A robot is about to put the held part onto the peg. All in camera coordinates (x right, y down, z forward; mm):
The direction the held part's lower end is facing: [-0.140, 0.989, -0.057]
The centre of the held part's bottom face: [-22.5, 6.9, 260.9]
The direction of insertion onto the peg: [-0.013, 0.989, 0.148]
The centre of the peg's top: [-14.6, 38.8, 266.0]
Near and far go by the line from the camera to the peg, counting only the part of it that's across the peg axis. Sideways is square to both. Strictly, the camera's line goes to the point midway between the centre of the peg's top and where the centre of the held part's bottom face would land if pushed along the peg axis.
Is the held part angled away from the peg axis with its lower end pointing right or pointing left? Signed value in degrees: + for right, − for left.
-8.1

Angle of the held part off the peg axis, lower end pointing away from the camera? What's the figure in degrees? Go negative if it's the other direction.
-11.2

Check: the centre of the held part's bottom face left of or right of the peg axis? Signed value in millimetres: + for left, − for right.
8
